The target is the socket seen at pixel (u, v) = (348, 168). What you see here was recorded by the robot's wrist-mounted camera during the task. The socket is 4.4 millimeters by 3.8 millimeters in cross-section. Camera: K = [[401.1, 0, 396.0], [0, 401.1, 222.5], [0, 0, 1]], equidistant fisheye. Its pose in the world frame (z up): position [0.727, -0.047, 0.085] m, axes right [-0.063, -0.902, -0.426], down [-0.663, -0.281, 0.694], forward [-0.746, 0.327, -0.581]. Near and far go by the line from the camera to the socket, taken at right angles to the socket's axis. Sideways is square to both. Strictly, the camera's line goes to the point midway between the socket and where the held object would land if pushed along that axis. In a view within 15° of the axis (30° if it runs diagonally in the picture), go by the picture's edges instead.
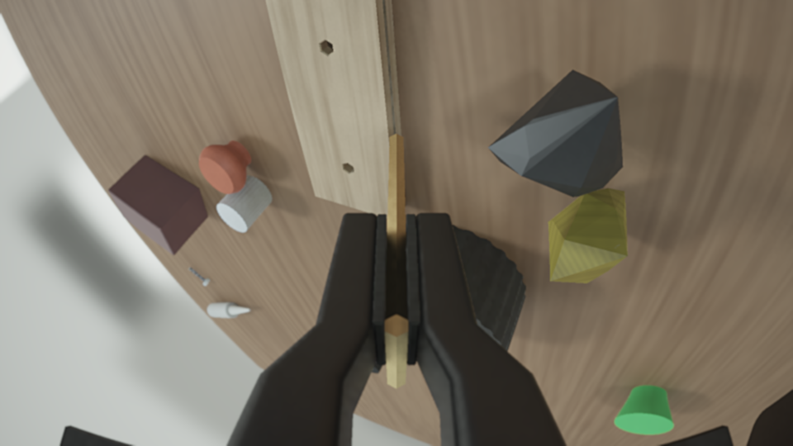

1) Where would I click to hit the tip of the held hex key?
[396, 139]

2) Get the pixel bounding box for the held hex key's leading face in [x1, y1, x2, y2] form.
[389, 133, 403, 146]

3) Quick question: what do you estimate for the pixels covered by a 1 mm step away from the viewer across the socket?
2.0

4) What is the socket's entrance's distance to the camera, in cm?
12.6 cm

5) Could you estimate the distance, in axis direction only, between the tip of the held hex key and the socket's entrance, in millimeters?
9.7 mm

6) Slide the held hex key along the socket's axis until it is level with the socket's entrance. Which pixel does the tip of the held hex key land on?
[412, 118]

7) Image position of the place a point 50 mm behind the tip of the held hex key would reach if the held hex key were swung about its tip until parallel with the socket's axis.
[269, 313]

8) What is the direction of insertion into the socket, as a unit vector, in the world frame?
[0.00, 0.00, -1.00]

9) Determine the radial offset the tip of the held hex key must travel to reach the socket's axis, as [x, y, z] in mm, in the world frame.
[-23.7, 22.9, 0.0]

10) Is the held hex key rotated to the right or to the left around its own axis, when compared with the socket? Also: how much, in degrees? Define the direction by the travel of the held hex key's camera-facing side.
Unclear from this view: probably between 8.0 degrees left and 21.0 degrees right. I'd look again from closer, or from another side.

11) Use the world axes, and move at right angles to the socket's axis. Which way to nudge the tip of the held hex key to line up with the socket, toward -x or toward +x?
-x

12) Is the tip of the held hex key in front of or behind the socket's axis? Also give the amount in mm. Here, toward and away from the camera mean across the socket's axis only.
In front, 32.5 mm

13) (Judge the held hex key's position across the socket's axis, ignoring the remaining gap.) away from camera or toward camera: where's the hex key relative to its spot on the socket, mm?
toward camera, 32.5 mm

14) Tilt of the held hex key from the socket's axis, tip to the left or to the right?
Left

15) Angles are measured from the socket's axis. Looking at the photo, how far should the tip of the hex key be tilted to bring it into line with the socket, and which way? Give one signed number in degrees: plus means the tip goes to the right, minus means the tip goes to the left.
18.5°

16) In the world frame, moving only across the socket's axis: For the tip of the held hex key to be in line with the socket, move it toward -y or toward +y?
+y

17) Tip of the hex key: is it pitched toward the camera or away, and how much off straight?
Away, 18.3°

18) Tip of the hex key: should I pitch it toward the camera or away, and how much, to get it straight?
Toward, 18.3°

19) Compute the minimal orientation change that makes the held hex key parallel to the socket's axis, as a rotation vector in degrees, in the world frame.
[-25, -4, 0]
